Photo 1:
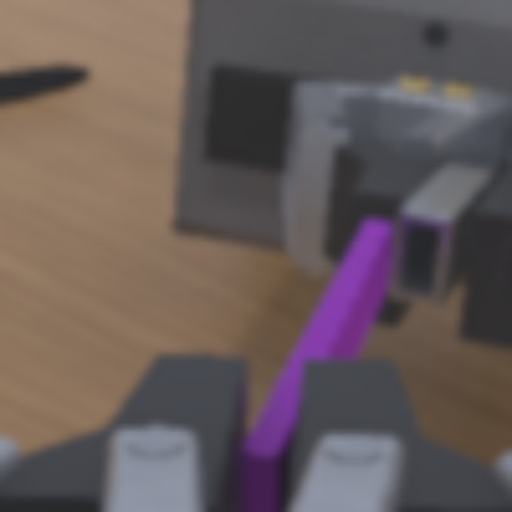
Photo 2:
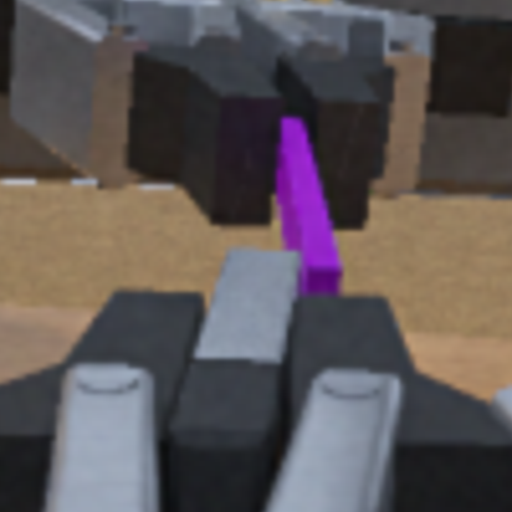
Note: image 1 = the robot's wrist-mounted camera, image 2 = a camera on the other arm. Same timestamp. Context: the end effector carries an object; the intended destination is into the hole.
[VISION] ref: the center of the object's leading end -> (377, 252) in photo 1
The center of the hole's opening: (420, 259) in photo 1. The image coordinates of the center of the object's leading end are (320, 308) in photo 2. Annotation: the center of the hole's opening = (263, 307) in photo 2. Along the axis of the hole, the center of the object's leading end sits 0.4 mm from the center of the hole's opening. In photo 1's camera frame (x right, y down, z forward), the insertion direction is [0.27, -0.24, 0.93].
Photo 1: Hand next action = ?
Tilt the object's tail end 6° left and 2° up in the image, pivoting on its tip. Twist it 4° clockwise, as seen from its tail end. Shift the object 5.8 mm right and 0.6 mm down in the image. Then push it straight in.
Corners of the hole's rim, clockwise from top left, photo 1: (407, 220), (441, 227), (432, 297), (398, 290)
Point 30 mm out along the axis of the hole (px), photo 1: (359, 329)
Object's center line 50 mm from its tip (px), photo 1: (303, 403)
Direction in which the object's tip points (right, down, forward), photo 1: [0.16, -0.28, 0.94]
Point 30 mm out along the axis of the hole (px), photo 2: (284, 218)
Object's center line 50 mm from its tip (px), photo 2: (295, 183)
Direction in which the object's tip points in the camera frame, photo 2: [0.09, 0.24, -0.97]
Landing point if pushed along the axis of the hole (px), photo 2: (320, 309)
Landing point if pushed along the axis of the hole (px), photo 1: (378, 251)
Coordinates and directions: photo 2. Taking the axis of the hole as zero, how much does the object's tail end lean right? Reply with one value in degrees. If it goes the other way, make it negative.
-6
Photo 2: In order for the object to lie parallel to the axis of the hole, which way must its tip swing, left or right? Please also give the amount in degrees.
Left, 6°
